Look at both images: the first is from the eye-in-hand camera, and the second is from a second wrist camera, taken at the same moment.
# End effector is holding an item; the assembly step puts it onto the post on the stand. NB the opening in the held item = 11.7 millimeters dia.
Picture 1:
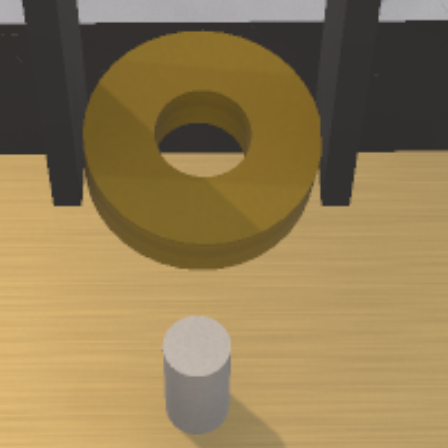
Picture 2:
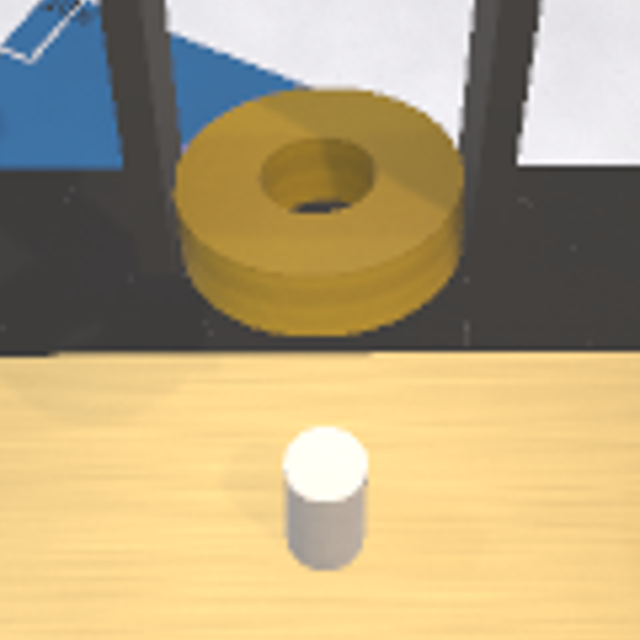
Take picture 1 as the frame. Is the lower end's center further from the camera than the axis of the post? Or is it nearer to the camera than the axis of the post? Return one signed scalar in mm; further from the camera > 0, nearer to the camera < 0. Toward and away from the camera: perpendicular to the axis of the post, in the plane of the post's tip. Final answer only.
-0.5
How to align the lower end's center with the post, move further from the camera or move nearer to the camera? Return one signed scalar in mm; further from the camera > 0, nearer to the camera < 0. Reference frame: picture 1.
0.5
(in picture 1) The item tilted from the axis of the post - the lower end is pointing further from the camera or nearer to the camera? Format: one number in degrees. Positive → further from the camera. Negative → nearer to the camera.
11
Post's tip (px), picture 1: (196, 345)
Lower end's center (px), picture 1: (199, 163)
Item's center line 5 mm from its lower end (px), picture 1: (201, 146)
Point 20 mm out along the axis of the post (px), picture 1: (196, 276)
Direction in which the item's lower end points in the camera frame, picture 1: [-0.05, 0.47, 0.88]
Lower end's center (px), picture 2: (322, 237)
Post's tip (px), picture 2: (325, 463)
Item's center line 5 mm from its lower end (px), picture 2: (319, 201)
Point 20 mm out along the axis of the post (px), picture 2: (326, 380)
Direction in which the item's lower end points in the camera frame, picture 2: [0.05, 0.77, 0.64]
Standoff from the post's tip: 47.4 mm
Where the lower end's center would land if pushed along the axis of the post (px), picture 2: (322, 460)
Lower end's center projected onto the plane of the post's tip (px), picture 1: (199, 348)
